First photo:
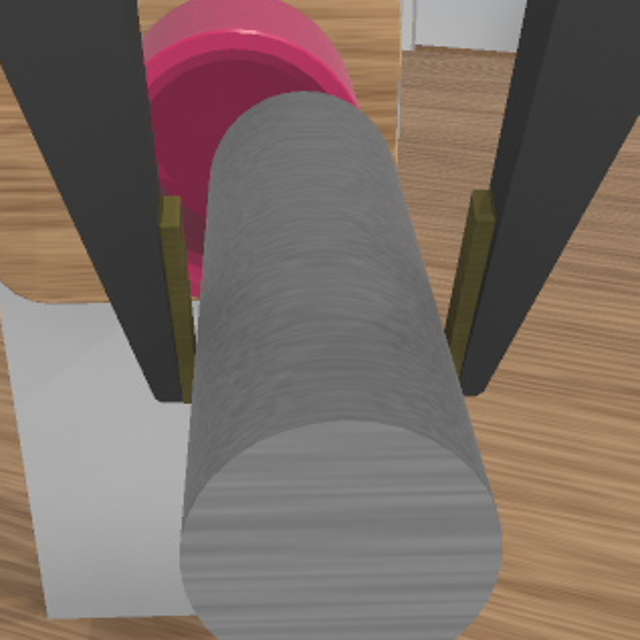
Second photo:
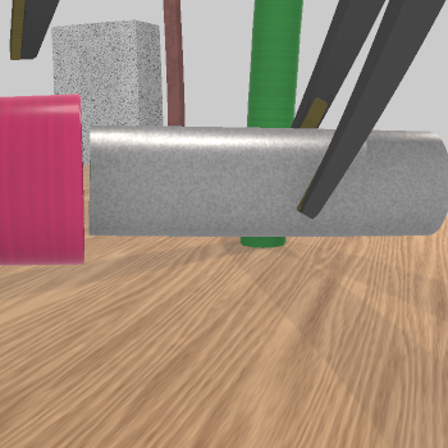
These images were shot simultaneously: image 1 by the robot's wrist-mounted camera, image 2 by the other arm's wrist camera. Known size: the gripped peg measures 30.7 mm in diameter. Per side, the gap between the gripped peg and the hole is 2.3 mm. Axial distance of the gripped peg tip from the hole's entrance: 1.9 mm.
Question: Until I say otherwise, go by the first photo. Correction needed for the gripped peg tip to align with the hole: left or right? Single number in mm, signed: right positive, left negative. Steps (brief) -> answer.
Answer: Tip at (302, 188), hole at (236, 176)
Gap along the axis ≈ 1.9 mm
Pushed straight in, it lands at (302, 184)
Its miss has a component of 65.2 px right
Scale that way ≈ 6.04 px/mm
Offset = 65.2 / 6.04 = 10.8 mm
Answer: -10.8
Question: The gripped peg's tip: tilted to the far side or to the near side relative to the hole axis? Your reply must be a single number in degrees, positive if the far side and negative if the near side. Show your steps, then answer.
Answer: Tip at (302, 188)
50 mm back along its center line: (316, 320)
If it were straight, that would be at (318, 305)
The difference has a component of 14.0 px to the far side
At about 7.23 px/mm, that's 14.0 / 7.23 = 1.9 mm
Its tail end leans asin(1.9 / 50) = 2° that way, so its tip points to the near side
Answer: -2
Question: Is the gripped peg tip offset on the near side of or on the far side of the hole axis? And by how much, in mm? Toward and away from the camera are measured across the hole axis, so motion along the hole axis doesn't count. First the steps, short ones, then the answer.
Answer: The first photo: tip at (302, 188), hole at (236, 176)
The second photo: tip at (89, 180), hole at (82, 179)
Let g be the gap along the axis, d the offset away from the first photo's camera, and s the offset to the right in the first photo
s ≈ 10.8 mm
In the first photo it looks 1.5 mm out along the axis: 0.28 g + 0.96 d - 0.09 s = 1.5
In the second photo it looks 1.9 mm out along the axis: 1.0 g = 1.9
Solving: g = 1.9 mm, d = 2.0 mm
Answer: 2.0 mm to the far side
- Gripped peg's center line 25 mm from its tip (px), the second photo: (178, 181)
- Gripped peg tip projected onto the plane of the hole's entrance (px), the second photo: (83, 180)
